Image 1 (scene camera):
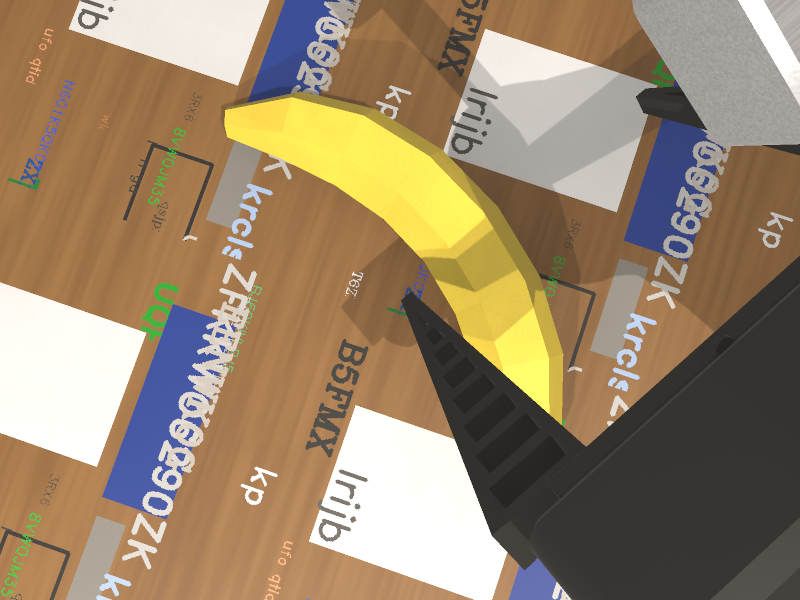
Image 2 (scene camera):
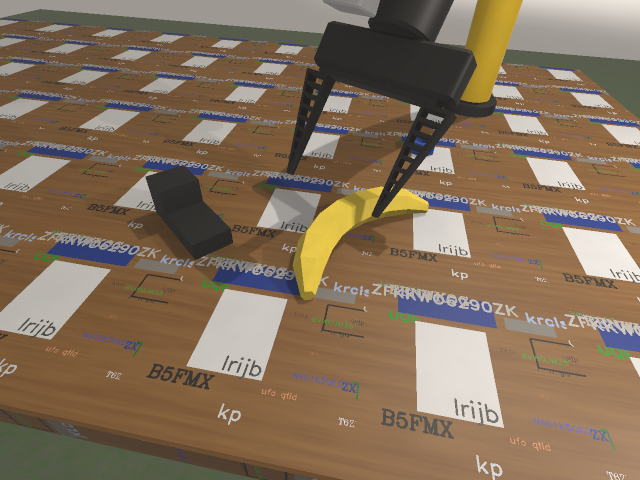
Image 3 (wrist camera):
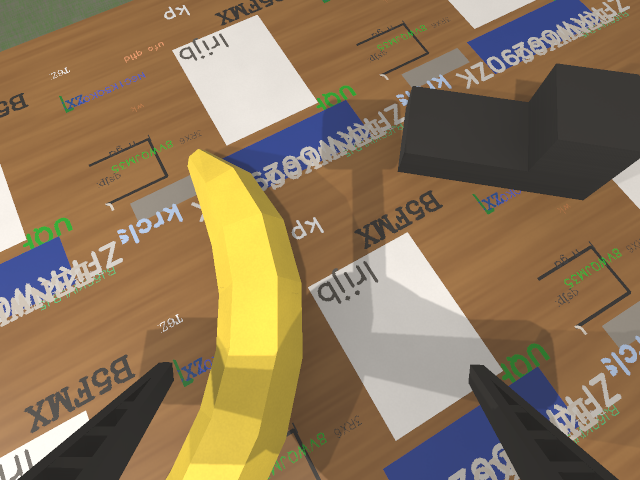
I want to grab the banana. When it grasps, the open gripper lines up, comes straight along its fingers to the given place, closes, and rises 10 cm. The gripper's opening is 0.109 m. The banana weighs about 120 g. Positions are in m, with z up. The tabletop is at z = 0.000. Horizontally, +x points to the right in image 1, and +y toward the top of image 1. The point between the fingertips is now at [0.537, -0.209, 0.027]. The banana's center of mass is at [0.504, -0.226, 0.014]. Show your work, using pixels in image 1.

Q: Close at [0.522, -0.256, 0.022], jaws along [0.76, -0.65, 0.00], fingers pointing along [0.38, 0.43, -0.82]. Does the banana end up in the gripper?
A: Open fingertips: [374, 234] and [601, 428]
Their height above the table: 0.022 m
Way in: clear.
The fingers overlap it by 0.011 m from their tips.
They meet a corner or a slope.
That's too steep for friction to hold.
Answer: No
